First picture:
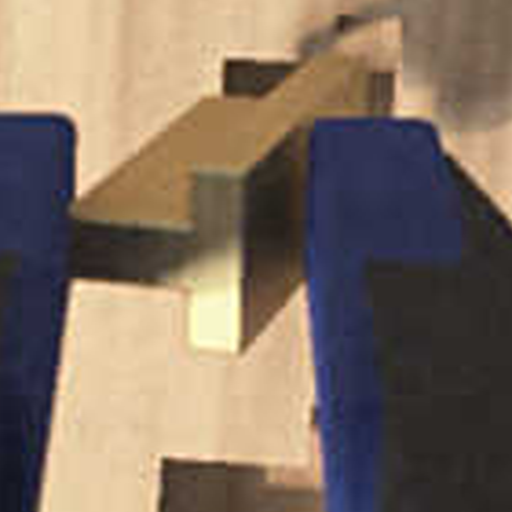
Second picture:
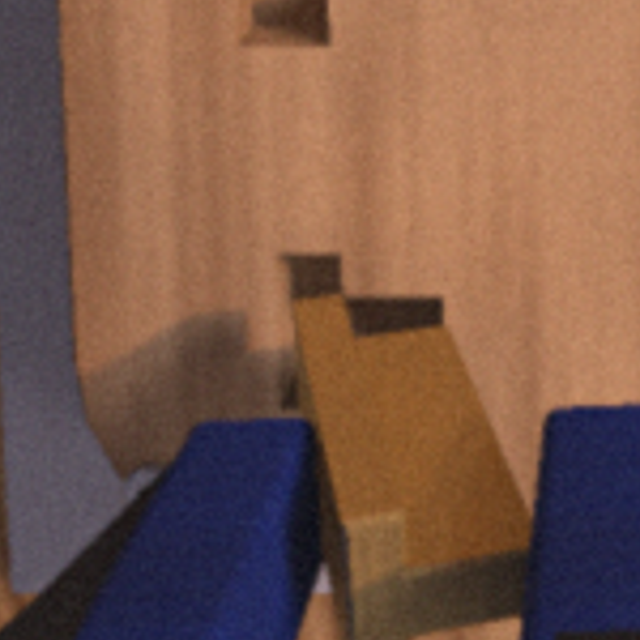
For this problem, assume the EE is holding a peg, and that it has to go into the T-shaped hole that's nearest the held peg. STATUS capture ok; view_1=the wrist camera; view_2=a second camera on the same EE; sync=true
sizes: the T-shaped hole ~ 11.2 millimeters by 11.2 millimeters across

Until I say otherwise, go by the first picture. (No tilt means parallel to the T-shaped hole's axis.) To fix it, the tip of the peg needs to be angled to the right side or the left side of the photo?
It needs to be angled to the left side.
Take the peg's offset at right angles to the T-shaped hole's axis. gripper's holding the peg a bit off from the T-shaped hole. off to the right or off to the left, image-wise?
to the left
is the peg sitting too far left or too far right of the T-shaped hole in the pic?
too far left
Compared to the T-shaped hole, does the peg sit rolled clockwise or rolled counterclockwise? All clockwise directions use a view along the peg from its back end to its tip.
counterclockwise
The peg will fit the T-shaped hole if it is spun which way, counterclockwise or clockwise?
clockwise
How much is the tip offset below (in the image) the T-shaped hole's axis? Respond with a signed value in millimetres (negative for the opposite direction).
0
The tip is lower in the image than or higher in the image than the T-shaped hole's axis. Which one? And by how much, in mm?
0 mm
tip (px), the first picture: (285, 128)
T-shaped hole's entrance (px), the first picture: (310, 102)
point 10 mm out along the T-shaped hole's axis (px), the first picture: (316, 140)
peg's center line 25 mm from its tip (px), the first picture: (174, 233)
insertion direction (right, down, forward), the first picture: [0.10, -0.32, 0.94]
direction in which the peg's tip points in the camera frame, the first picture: [0.35, -0.30, 0.89]
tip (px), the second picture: (373, 361)
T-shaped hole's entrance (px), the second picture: (360, 332)
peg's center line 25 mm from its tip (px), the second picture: (434, 554)
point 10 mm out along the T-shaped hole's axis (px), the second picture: (337, 397)
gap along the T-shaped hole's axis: 6 mm
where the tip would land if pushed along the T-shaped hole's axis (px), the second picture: (385, 326)
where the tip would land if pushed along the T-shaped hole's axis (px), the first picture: (282, 107)
